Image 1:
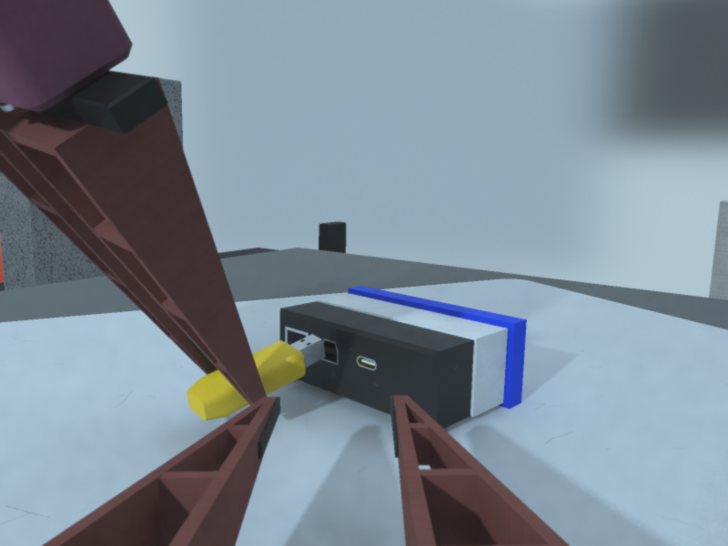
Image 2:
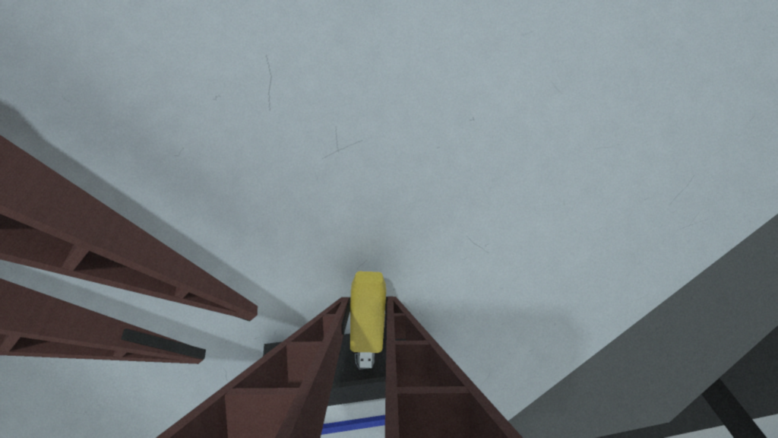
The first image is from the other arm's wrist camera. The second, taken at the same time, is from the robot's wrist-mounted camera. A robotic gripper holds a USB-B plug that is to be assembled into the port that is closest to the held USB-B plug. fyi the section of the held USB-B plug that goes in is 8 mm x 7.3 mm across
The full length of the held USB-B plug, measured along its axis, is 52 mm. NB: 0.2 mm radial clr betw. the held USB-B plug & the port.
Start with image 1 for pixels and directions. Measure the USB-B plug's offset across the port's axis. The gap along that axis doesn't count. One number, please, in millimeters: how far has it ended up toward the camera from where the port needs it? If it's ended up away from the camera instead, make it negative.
+1.2 mm

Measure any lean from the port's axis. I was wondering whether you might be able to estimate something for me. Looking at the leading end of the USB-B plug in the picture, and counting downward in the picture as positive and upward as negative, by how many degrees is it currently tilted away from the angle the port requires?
-10°

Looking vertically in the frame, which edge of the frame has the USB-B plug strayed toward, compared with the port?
The top edge

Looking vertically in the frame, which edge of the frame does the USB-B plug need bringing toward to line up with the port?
The bottom edge

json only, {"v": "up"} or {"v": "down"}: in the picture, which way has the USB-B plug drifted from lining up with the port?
{"v": "up"}

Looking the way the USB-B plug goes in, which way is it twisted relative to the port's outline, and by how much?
Clockwise, 9°

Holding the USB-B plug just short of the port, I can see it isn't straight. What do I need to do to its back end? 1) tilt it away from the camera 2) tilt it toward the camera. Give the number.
2

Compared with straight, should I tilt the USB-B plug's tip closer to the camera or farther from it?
Farther from the camera.

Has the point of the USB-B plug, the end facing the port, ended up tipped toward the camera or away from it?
Toward the camera
